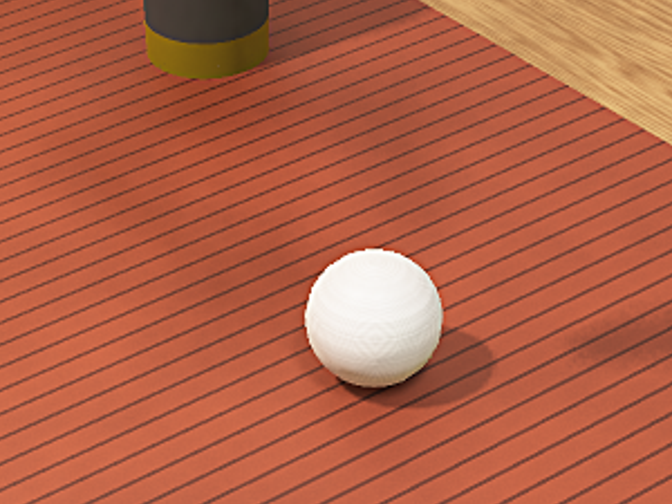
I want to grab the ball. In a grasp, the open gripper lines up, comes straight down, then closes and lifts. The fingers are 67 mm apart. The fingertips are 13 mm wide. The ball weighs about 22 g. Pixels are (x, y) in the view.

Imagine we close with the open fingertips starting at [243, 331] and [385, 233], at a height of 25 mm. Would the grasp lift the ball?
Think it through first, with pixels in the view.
Way in: clear.
The fingers overlap it by 9 mm from their tips.
They only catch its edge, so the first finger pushes it aside.
Answer: No
